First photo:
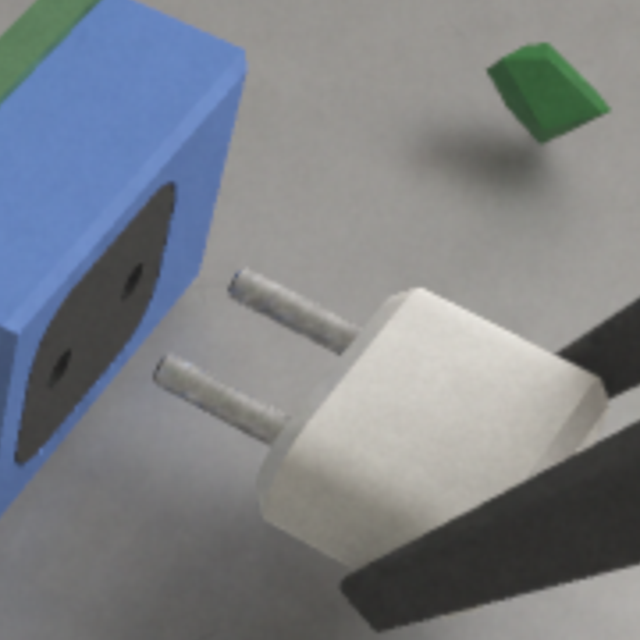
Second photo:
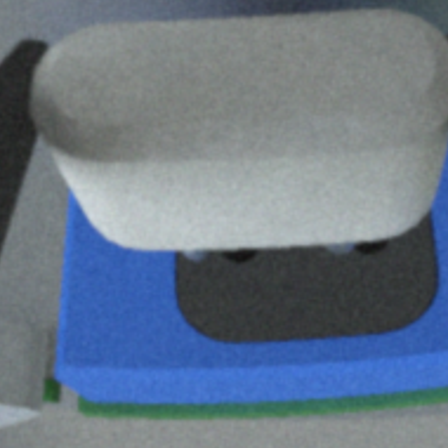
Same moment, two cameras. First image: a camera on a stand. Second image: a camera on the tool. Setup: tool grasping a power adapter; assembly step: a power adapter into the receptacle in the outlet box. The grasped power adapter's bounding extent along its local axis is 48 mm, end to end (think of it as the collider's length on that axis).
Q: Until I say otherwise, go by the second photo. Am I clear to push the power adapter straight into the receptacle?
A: No. Move the power adapter 5 mm right and 3 mm away from the camera. Then push it straight in.
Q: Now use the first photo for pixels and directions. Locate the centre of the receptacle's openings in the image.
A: (96, 324)
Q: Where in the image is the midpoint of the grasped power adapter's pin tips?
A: (198, 323)
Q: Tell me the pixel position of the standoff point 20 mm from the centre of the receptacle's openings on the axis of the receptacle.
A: (235, 394)
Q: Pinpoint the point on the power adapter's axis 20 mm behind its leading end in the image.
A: (338, 398)
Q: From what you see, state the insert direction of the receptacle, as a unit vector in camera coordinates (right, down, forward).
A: [-0.82, -0.43, 0.37]
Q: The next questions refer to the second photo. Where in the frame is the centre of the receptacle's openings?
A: (304, 242)
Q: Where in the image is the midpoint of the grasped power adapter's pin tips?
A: (269, 244)
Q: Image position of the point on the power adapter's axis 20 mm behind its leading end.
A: (259, 188)
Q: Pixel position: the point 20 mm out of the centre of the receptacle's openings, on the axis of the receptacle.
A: (296, 193)
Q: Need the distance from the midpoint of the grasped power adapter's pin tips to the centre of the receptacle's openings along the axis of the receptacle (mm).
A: 12
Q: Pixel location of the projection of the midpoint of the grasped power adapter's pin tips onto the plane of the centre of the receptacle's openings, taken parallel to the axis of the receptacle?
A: (275, 269)
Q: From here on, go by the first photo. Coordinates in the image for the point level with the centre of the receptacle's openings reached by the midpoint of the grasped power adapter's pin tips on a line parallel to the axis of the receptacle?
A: (117, 283)
